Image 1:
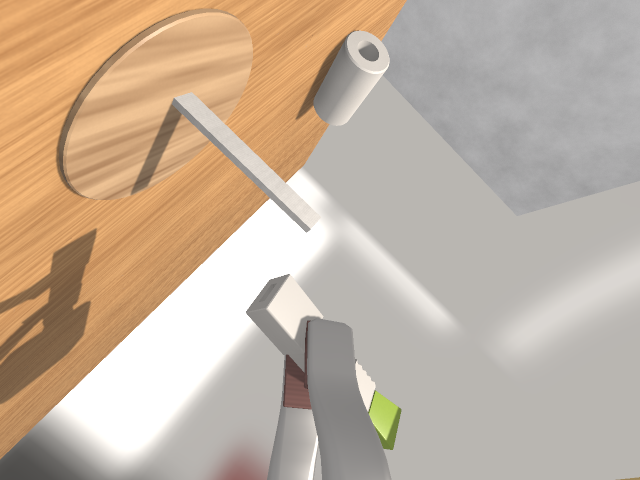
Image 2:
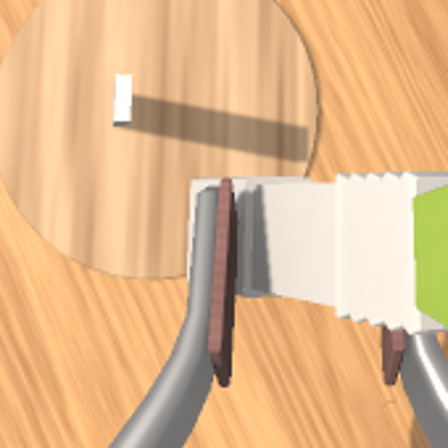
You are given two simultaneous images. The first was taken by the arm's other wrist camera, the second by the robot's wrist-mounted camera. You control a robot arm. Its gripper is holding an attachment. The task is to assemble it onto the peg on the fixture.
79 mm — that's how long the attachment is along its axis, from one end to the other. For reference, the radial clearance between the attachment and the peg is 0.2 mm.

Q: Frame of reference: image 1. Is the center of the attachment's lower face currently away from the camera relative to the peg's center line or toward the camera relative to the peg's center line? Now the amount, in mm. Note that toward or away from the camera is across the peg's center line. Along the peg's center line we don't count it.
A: Toward, 1.3 mm
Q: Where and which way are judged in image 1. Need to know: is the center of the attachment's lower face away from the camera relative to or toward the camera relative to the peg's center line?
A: Toward
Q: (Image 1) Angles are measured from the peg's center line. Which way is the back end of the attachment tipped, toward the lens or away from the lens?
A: Away from the lens
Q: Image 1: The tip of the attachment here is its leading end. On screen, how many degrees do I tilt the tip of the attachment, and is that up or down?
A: 8.7°, down
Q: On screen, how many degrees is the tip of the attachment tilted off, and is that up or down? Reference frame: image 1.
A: 8.7°, up
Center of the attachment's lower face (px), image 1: (267, 292)
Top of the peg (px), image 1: (314, 225)
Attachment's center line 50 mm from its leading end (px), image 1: (344, 383)
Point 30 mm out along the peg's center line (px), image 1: (373, 282)
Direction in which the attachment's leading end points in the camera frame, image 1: [-0.55, -0.77, -0.33]
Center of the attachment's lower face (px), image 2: (219, 230)
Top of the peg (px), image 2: (123, 98)
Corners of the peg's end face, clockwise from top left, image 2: (116, 74), (132, 74), (130, 121), (114, 121)
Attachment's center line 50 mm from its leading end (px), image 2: (388, 244)
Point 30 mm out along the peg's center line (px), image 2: (127, 88)
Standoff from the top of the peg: 4.4 mm
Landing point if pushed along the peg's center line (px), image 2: (216, 227)
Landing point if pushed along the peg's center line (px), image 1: (258, 283)
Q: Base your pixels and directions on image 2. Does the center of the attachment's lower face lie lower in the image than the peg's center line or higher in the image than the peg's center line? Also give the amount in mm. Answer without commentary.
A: Lower, 22.3 mm
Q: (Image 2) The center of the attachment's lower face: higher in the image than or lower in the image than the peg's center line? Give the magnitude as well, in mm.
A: Lower, 22.3 mm
